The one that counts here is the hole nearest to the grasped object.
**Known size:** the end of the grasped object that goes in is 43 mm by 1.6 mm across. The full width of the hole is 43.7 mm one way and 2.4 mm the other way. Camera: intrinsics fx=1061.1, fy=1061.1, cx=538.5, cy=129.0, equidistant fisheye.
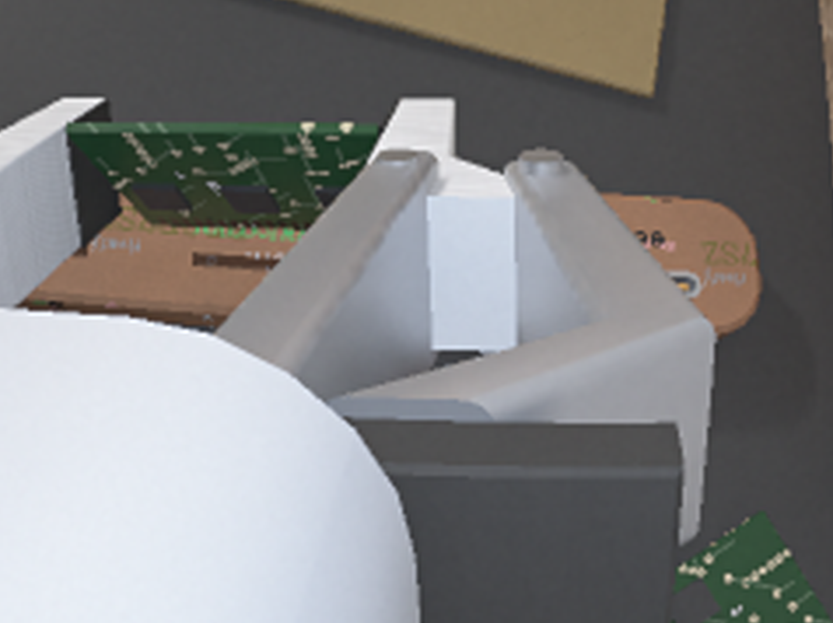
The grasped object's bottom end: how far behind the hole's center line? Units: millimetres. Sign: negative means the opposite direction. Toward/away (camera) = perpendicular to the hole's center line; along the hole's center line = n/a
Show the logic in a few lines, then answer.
Leading end at (278, 225), hole at (321, 268)
Gap along the axis ≈ 11.6 mm
Pushed straight in, it lands at (278, 248)
Its miss has a component of 16.6 px away from the viewer
Scale that way ≈ 5.66 px/mm
Offset = 16.6 / 5.66 = 2.9 mm
Final answer: 2.9

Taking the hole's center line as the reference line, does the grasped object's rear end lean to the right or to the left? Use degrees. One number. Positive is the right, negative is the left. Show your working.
Leading end at (278, 225)
30 mm back along its center line: (225, 145)
If it were straight, that would be at (278, 147)
The difference has a component of 52.7 px to the left
At about 7.47 px/mm, that's 52.7 / 7.47 = 7.1 mm
Its rear end leans asin(7.1 / 30) = 14° that way, so its leading end points to the right
Final answer: -14

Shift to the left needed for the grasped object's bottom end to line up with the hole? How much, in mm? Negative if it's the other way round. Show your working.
Leading end at (278, 225), hole at (321, 268)
Gap along the axis ≈ 11.6 mm
Pushed straight in, it lands at (278, 248)
Its miss has a component of 44.4 px to the left
Scale that way ≈ 5.92 px/mm
Offset = 44.4 / 5.92 = 7.5 mm
Final answer: -7.5

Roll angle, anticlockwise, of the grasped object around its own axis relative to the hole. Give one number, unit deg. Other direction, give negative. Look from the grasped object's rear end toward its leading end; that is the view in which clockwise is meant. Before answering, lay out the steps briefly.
Across its leading end, its midline runs from (154, 221) to (410, 228)
Matched to the hole, that would run from (153, 226) to (410, 222)
So it's rolled about 2° clockwise
Final answer: -2

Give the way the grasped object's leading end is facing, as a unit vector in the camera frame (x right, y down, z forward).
[0.01, 0.43, 0.90]
